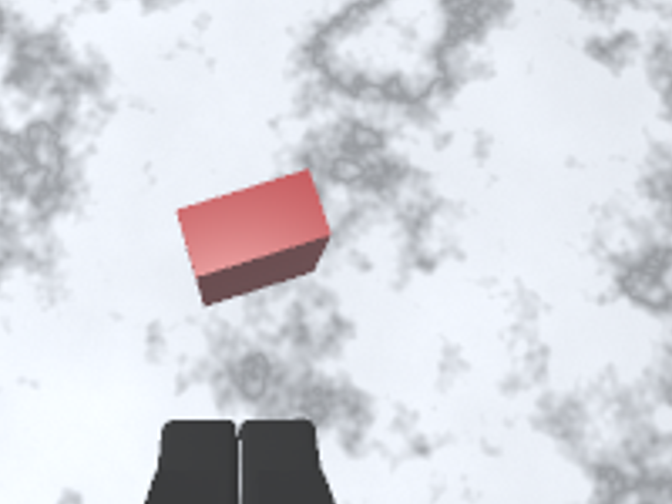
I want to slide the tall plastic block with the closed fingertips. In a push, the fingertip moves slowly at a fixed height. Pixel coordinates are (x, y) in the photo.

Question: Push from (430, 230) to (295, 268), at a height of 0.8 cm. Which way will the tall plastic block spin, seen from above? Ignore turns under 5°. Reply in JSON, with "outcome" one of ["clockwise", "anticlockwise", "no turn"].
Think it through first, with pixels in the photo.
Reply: In the photo, it goes mostly left.
The center of mass is at (251, 244). Projected to the push's height, it's at (250, 257).
The push's line passes below the center of mass.
Pushing left, below the center of mass, turns it clockwise.
Answer: {"outcome": "clockwise"}
